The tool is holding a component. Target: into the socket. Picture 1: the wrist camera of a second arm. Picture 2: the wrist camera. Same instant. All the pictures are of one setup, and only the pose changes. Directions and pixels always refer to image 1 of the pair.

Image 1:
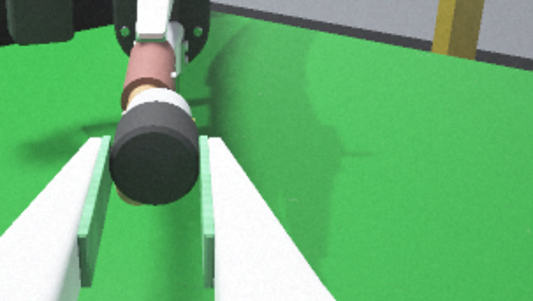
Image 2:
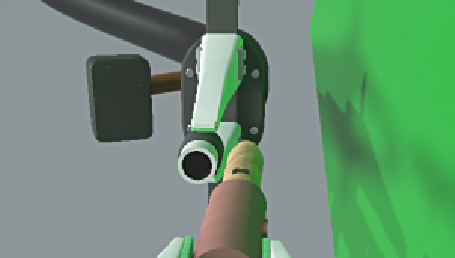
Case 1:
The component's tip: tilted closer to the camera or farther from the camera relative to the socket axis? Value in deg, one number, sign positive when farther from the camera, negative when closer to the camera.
1
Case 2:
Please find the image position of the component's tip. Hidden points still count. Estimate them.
[136, 188]

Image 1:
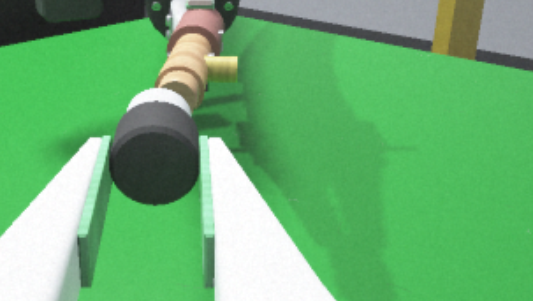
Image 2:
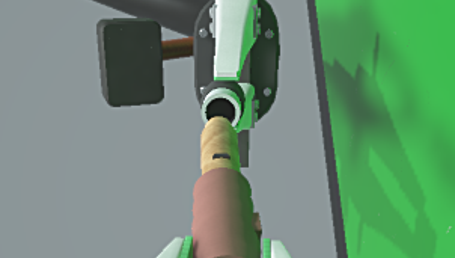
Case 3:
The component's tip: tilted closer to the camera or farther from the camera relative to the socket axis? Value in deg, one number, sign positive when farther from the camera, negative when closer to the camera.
-5
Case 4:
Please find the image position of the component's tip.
[175, 100]

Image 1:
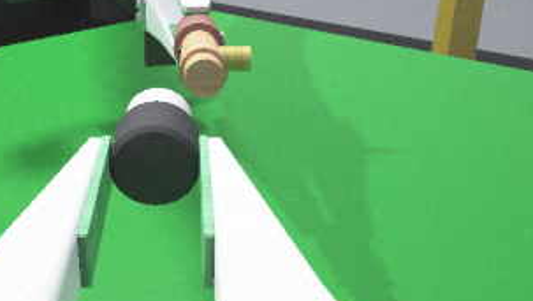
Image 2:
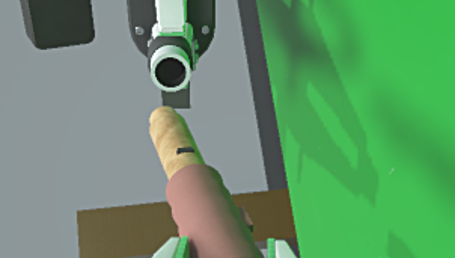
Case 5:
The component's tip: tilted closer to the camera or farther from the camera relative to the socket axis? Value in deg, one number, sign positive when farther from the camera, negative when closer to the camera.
-10
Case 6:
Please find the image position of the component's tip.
[204, 78]

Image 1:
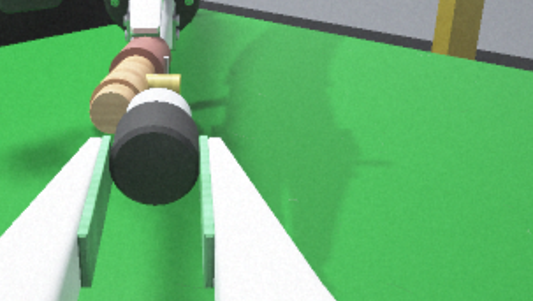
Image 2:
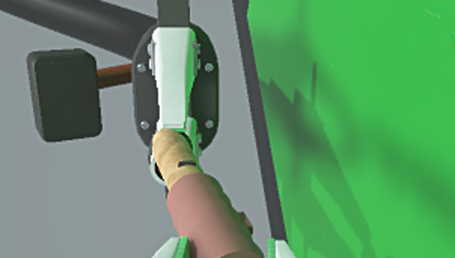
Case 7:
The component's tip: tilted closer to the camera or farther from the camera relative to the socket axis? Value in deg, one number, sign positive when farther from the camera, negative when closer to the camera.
-11
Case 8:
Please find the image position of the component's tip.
[111, 113]

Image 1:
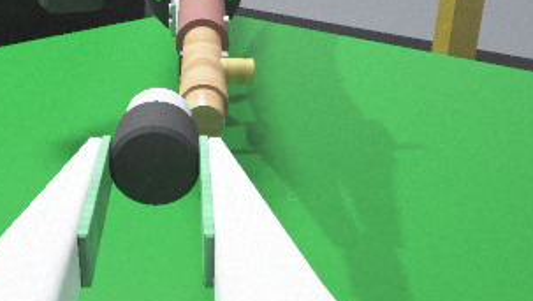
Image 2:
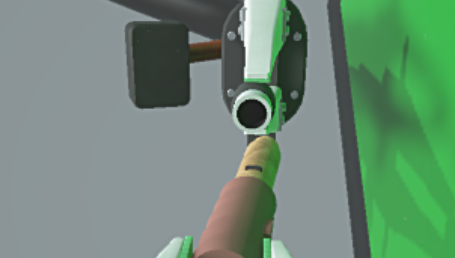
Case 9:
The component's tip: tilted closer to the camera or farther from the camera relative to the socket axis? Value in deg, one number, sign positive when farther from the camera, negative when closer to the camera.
4
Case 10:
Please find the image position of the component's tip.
[203, 122]

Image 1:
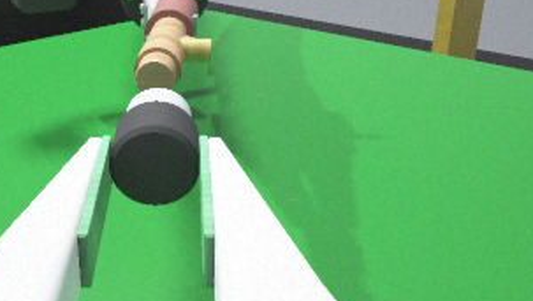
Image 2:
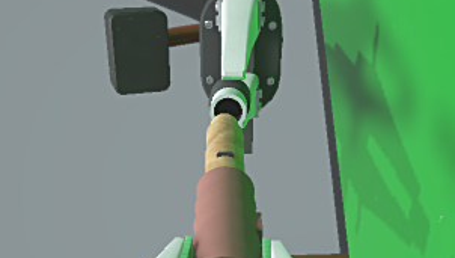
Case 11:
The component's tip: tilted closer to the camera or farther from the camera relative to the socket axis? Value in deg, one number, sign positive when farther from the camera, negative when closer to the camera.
-3
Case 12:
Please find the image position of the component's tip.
[154, 79]
